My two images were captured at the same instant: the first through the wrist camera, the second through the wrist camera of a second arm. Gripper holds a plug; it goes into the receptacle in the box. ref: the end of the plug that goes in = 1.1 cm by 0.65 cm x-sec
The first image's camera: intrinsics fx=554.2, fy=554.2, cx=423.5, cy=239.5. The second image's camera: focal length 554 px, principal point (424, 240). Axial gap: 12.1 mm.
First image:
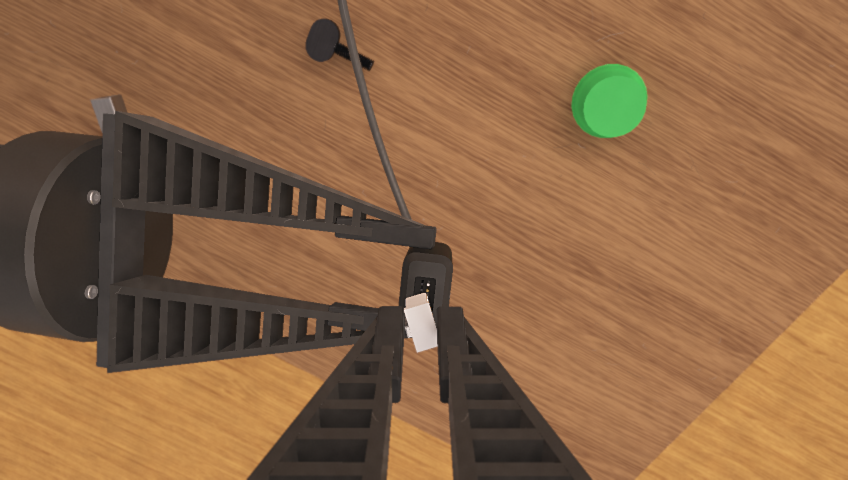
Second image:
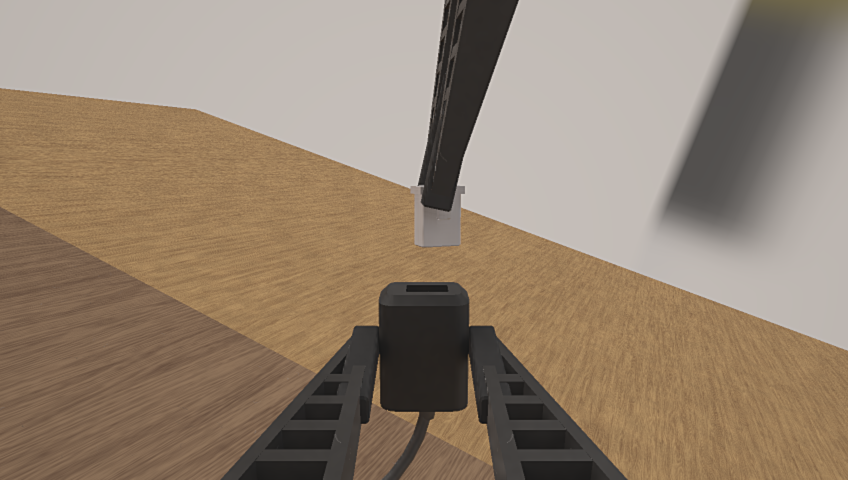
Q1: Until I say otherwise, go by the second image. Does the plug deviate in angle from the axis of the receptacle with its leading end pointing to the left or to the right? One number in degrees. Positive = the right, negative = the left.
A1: 0
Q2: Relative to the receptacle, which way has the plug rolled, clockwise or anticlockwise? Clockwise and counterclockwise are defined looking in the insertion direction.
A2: Anticlockwise
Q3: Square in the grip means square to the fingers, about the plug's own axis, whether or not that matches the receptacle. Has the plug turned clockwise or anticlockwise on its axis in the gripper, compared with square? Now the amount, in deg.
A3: 17° anticlockwise
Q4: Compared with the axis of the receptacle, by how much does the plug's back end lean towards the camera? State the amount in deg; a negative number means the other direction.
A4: -5
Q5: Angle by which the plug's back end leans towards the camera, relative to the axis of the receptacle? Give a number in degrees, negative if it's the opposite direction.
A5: -5
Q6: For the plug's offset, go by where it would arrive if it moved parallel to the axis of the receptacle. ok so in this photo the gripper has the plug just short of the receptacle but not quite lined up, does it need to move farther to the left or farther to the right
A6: farther to the left
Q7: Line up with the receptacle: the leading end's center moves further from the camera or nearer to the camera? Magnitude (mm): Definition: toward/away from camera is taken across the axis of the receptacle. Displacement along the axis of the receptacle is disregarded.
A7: 0.3 mm further
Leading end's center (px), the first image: (420, 312)
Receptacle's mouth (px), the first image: (424, 294)
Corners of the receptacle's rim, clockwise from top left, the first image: (415, 276), (436, 278), (432, 312), (411, 310)
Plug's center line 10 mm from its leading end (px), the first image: (421, 321)
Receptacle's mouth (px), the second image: (427, 288)
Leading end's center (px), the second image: (437, 245)
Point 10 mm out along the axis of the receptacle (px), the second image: (427, 252)
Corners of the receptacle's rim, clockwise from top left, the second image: (406, 284), (447, 284), (448, 292), (405, 292)
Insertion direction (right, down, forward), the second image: [0.00, 0.98, 0.21]
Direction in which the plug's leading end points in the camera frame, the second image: [0.00, 0.99, 0.13]
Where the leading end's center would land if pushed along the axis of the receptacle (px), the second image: (437, 288)
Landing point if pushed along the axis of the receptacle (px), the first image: (422, 302)
